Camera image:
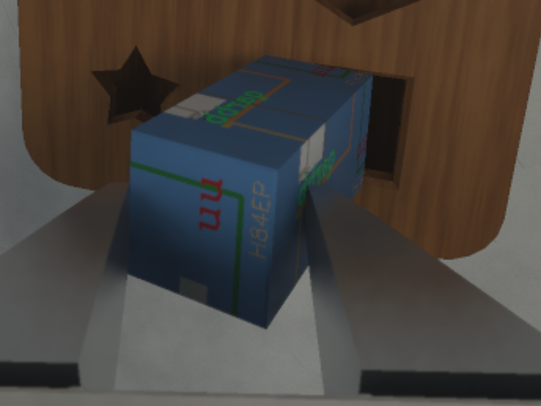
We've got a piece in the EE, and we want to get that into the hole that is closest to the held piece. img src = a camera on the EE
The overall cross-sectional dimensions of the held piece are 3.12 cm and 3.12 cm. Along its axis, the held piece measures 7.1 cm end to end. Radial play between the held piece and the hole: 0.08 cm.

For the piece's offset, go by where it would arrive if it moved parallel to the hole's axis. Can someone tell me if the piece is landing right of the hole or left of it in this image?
It's landing left of it.

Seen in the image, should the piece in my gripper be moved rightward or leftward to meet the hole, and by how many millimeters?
Rightward, 8.1 mm

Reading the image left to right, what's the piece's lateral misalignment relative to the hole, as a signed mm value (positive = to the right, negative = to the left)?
-8.1 mm

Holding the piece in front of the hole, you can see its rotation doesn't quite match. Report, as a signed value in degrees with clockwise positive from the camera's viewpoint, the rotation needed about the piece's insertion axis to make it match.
+2 degrees

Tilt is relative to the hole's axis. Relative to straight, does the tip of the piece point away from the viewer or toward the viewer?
away

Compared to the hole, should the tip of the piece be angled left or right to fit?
Left.

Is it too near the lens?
Yes

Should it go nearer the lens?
No
